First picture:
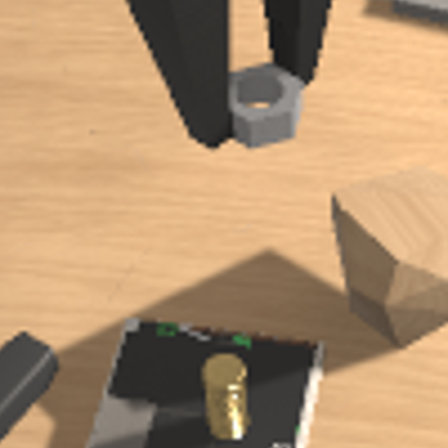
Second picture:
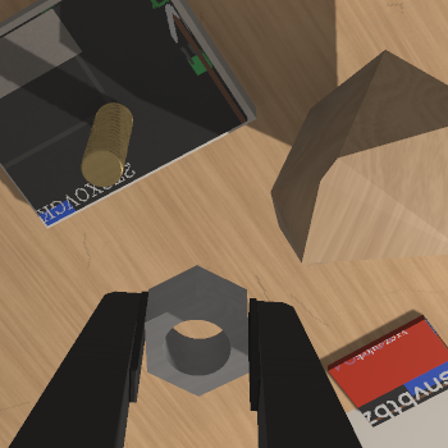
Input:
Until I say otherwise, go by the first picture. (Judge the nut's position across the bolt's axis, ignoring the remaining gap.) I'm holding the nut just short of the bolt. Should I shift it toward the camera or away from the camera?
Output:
I should shift it toward the camera.
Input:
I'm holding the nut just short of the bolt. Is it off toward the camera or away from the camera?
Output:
It's off away from the camera.
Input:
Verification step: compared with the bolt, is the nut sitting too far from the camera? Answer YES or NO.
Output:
YES
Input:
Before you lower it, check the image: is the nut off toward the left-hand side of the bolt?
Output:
No
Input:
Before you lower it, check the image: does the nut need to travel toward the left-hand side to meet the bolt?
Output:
Yes
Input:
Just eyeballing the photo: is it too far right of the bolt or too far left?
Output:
It's too far right.
